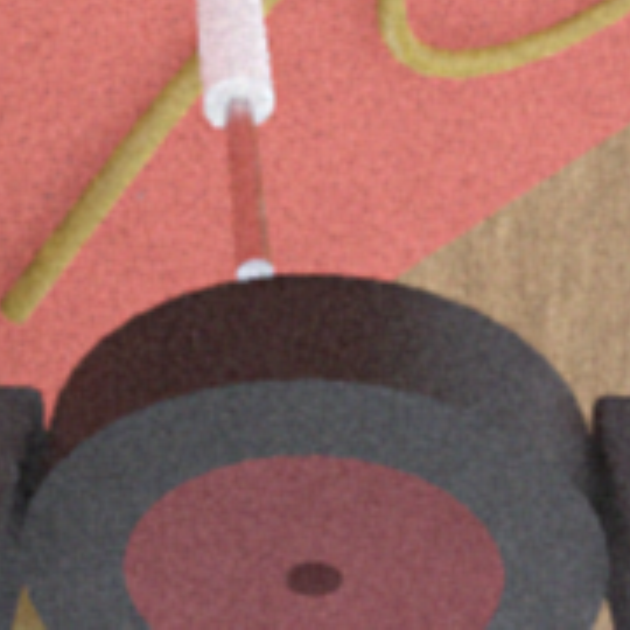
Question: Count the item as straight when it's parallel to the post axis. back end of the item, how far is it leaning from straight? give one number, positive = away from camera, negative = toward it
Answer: -2°

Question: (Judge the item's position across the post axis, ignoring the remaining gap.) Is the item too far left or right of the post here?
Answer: right

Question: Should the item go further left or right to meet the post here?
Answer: left

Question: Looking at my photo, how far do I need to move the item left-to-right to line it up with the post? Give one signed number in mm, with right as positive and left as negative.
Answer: -4.2 mm

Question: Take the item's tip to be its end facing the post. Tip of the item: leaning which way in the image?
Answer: Right

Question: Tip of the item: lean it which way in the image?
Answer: Left
